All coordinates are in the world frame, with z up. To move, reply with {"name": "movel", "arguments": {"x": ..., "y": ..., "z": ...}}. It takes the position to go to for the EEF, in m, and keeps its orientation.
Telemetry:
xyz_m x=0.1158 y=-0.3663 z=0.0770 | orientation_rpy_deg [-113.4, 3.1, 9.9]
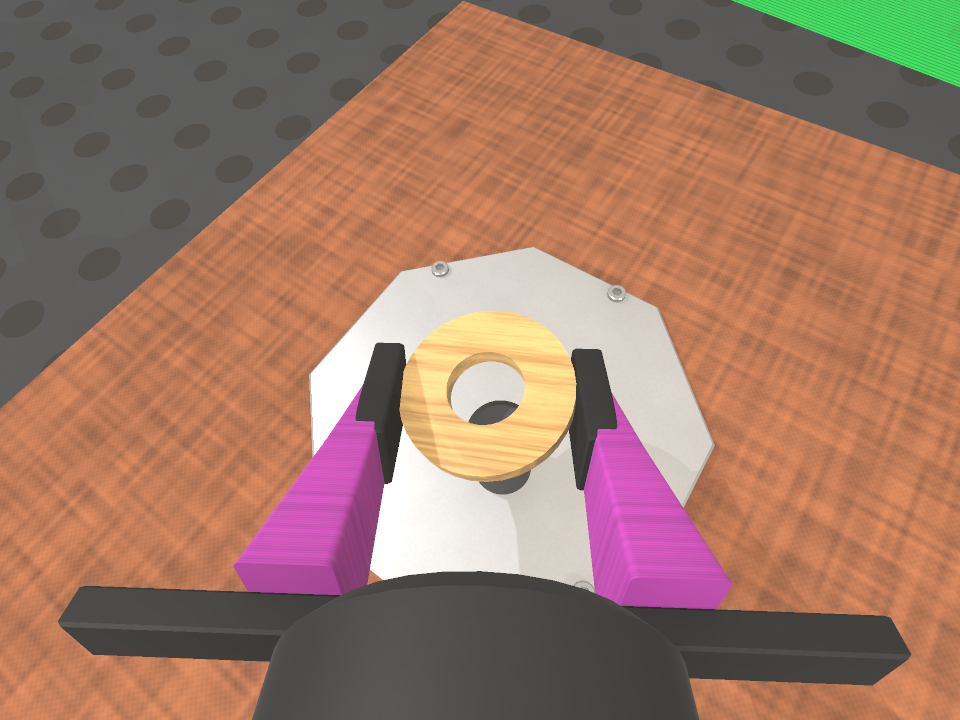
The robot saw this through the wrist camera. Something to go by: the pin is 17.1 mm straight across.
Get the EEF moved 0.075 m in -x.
{"name": "movel", "arguments": {"x": 0.0408, "y": -0.3663, "z": 0.0770}}
